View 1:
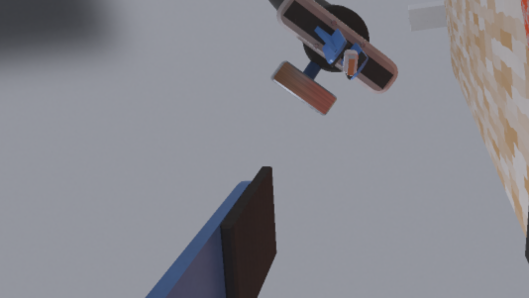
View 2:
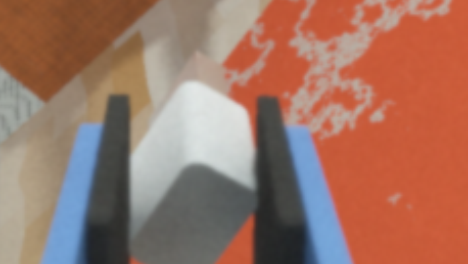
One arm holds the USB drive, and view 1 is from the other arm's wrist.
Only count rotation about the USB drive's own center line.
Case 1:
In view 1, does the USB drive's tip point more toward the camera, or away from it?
toward

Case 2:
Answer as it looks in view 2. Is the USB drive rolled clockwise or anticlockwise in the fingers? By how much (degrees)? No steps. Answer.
32° clockwise

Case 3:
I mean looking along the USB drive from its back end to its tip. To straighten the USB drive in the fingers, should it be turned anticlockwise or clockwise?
anticlockwise

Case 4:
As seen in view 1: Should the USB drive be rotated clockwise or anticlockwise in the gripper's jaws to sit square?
clockwise

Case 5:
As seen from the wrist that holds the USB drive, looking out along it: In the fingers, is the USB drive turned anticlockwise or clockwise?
clockwise
